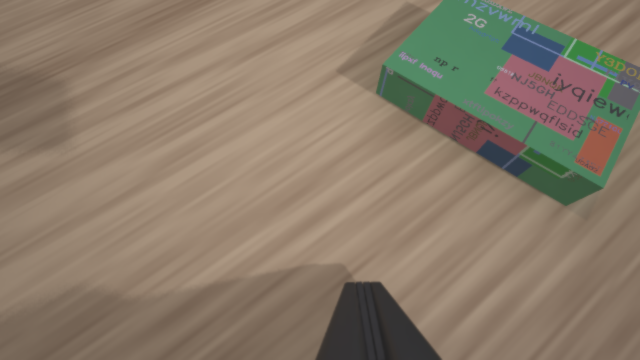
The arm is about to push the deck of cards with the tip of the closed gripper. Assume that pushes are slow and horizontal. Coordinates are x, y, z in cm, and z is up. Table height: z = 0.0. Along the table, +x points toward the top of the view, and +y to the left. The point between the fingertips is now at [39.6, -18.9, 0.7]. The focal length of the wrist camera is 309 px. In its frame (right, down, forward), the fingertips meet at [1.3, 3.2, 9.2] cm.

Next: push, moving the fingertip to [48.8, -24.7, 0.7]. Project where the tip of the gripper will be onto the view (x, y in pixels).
[488, 57]

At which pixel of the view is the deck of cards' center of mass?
[505, 84]

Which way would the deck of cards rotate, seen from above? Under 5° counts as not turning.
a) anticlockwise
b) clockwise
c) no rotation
b
